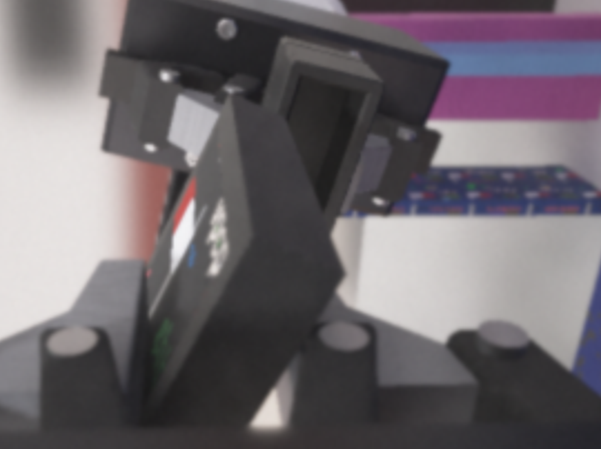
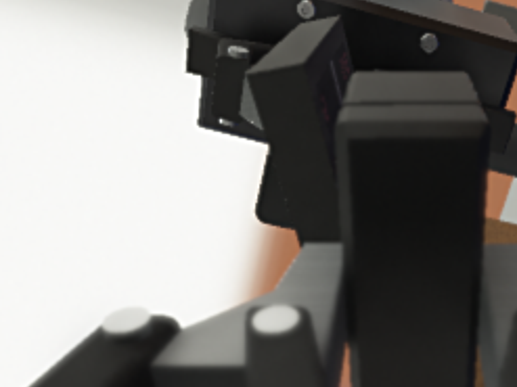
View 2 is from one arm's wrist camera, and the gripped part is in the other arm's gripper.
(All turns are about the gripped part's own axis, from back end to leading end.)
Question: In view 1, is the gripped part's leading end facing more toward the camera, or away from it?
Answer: away
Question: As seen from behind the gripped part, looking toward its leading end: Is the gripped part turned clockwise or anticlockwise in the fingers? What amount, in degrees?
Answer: 25.7° clockwise
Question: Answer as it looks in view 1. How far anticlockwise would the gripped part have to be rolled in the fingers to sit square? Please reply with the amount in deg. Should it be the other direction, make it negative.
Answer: +25.7
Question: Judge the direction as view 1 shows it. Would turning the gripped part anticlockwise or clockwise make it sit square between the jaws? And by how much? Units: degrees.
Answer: 25.7° anticlockwise
